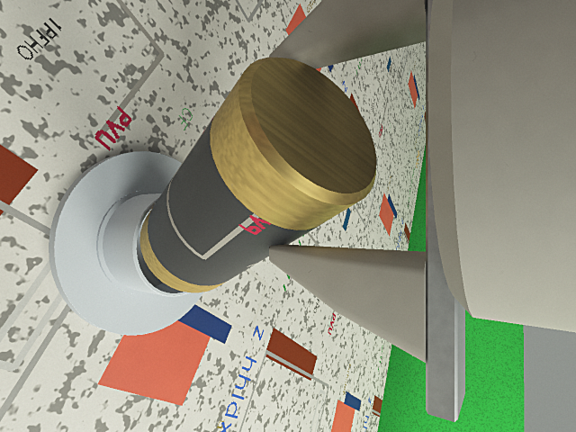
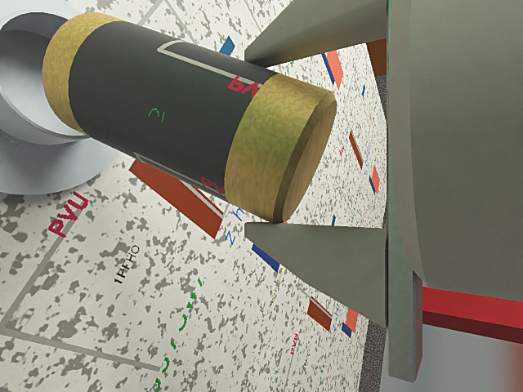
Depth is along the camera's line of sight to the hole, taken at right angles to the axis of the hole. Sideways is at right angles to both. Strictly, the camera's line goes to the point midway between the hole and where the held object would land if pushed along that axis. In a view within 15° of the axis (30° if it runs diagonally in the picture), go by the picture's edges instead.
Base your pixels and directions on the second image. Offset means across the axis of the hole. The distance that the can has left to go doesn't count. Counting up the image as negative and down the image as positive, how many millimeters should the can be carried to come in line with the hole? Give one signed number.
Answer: -3 mm
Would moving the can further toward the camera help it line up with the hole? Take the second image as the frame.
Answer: Yes
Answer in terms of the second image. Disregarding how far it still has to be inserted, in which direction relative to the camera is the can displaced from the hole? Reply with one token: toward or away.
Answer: away
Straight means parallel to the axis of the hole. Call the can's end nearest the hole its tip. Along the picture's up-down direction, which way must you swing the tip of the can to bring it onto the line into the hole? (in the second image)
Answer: Downward
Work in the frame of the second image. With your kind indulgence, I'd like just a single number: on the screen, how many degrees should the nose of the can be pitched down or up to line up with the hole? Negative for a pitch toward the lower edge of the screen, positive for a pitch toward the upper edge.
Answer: -30°
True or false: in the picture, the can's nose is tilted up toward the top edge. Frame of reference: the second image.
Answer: True
